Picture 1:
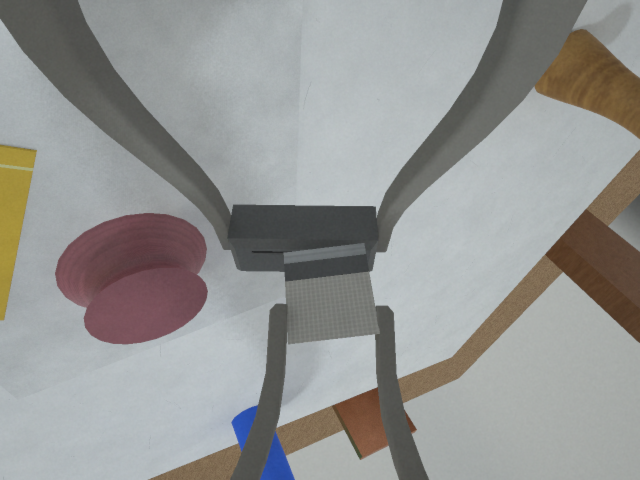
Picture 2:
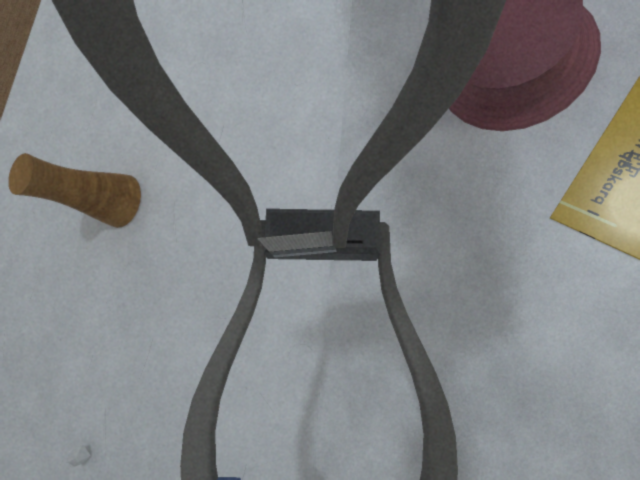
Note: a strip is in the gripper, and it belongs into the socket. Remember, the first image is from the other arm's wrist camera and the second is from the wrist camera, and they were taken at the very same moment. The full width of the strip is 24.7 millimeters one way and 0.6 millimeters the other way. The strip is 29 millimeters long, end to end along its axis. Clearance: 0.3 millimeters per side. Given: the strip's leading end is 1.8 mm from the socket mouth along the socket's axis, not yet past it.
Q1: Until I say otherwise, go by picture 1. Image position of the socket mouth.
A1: (291, 253)
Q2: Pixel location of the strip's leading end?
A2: (323, 248)
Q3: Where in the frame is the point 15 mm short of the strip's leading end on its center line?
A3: (328, 292)
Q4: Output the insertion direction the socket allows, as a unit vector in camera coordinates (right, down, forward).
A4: [0.02, -0.82, 0.58]
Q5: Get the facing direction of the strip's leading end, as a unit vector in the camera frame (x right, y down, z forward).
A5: [-0.09, -0.82, 0.57]
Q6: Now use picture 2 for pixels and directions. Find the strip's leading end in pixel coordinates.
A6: (305, 254)
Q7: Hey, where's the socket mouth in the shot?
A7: (331, 241)
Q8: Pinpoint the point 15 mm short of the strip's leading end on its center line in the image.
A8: (300, 245)
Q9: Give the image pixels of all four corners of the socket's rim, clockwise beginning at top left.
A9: (299, 239), (362, 240), (362, 243), (299, 242)
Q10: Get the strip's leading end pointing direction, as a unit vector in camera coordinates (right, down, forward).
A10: [0.10, 0.26, 0.96]
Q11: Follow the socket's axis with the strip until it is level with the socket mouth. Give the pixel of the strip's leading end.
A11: (305, 254)
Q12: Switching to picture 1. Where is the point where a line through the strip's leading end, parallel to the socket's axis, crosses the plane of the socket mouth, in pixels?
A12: (324, 243)
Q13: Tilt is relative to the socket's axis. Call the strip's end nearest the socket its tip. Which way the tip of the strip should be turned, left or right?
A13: It should be turned to the right.
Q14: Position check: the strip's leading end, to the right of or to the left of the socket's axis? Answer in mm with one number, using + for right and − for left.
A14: +10
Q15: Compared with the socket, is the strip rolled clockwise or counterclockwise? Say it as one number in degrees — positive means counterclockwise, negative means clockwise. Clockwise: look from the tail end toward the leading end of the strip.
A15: +5
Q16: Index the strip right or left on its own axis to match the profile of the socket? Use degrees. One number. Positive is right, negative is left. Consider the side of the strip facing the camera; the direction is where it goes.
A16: +5
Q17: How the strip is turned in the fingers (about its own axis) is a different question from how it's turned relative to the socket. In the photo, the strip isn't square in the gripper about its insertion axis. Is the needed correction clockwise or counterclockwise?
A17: Clockwise
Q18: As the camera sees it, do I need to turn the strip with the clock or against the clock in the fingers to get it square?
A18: with
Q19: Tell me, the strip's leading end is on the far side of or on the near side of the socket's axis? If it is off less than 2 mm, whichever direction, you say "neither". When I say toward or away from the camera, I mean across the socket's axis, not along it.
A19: Near side
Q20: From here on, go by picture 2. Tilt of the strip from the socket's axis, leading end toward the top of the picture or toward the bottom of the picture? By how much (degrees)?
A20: 0°
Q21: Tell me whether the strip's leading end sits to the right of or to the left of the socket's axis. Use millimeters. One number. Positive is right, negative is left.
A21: -10
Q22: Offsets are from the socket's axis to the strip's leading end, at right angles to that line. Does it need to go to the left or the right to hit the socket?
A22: right
